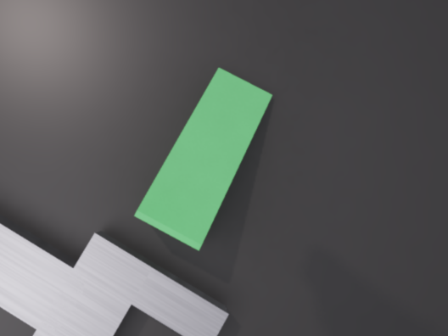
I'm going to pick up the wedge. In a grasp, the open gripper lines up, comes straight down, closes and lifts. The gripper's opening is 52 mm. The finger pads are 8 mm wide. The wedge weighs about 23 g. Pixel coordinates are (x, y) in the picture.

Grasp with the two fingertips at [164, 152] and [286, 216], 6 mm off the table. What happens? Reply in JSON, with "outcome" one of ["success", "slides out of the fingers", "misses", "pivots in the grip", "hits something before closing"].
{"outcome": "success"}
